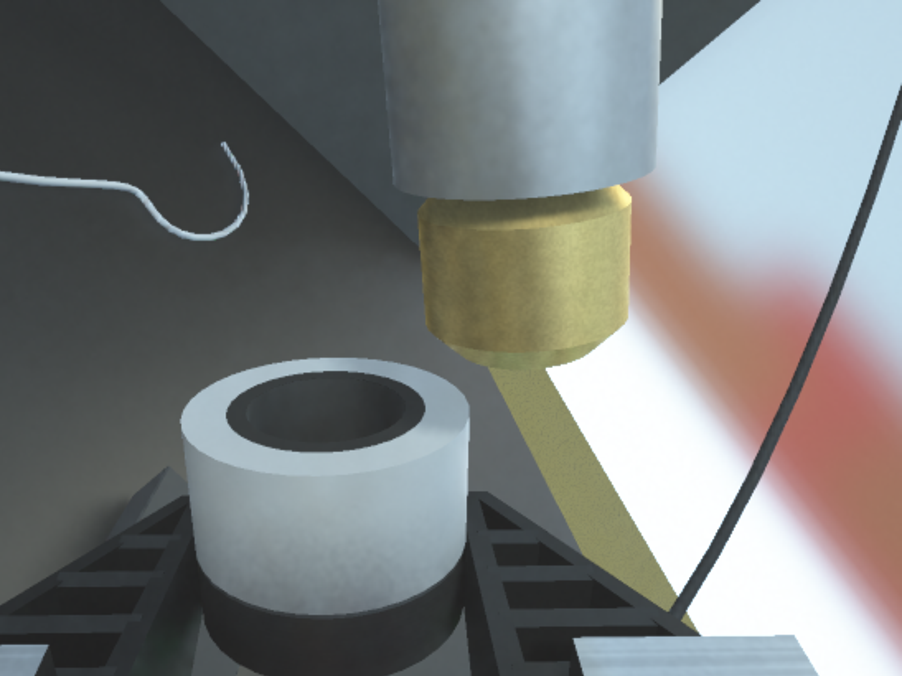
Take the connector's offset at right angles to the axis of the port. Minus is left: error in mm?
18.4 mm
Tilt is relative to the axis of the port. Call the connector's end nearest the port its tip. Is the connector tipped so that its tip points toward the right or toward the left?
Its tip points toward the right.
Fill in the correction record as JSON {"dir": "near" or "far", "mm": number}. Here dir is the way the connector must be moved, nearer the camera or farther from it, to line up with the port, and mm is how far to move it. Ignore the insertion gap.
{"dir": "far", "mm": 13.9}
